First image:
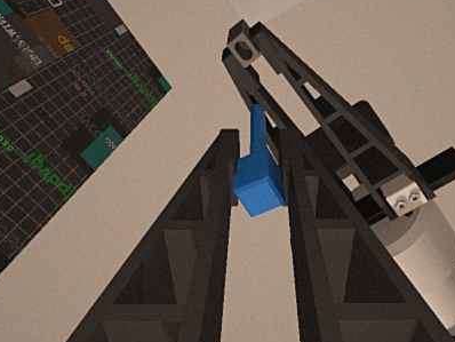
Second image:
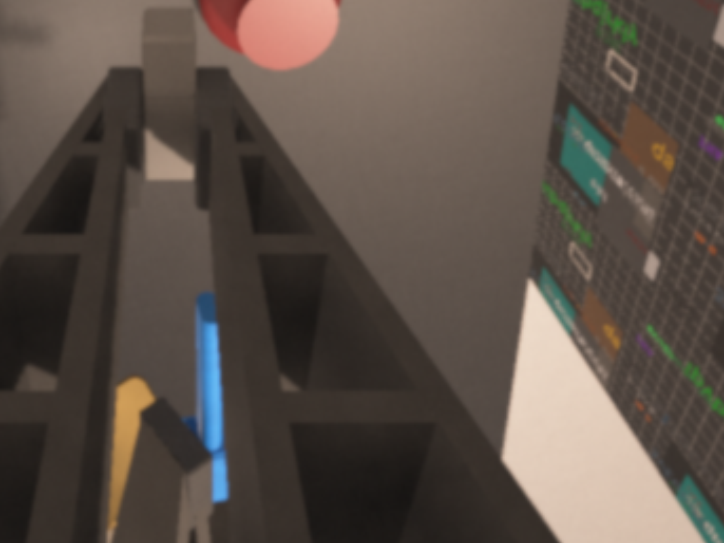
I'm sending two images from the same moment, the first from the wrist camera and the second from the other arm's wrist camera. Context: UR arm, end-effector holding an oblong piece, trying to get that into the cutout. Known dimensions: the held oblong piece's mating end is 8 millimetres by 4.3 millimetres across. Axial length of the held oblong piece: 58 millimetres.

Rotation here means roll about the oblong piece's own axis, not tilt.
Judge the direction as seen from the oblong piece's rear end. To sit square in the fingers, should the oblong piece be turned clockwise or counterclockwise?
clockwise
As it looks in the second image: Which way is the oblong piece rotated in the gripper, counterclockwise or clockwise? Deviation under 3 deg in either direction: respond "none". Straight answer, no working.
clockwise
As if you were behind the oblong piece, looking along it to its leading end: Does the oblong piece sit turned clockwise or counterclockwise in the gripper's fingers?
counterclockwise
